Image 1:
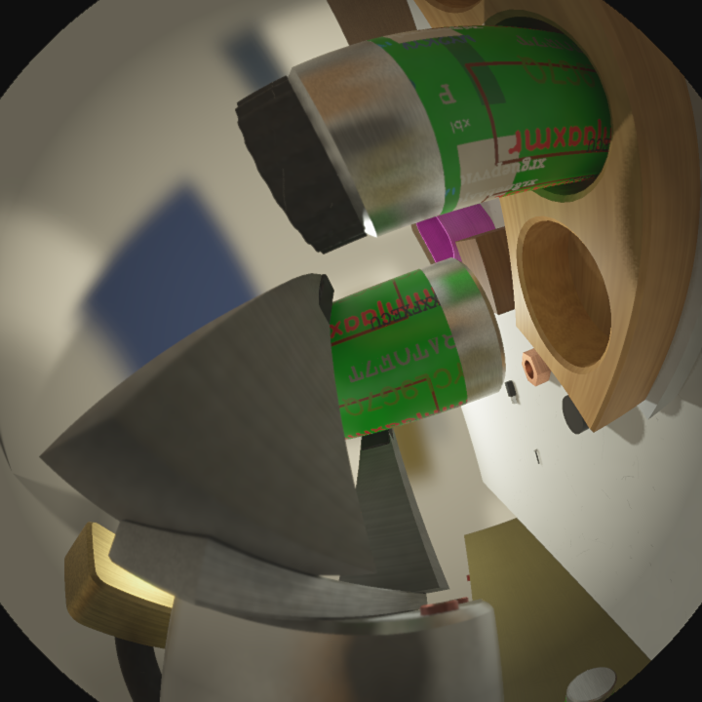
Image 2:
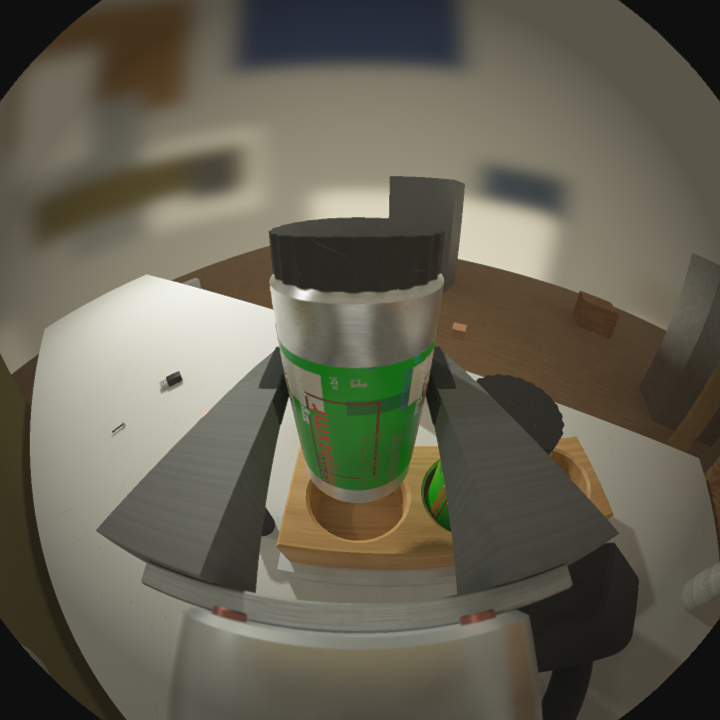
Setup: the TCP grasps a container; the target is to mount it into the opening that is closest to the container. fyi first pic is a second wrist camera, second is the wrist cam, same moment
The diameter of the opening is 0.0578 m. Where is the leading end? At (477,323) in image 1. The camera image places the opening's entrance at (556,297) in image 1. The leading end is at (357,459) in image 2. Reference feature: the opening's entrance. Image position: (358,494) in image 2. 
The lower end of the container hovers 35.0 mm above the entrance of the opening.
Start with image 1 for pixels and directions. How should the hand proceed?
It's lined up and straight, so slide it straight in.
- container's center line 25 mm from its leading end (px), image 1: (413,346)
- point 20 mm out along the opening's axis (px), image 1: (515,312)
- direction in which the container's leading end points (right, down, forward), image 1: [0.92, -0.33, -0.23]
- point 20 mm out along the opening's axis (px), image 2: (358,477)
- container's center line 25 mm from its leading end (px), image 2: (357,425)
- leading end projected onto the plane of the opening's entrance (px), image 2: (358,491)
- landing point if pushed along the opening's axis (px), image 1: (554,295)
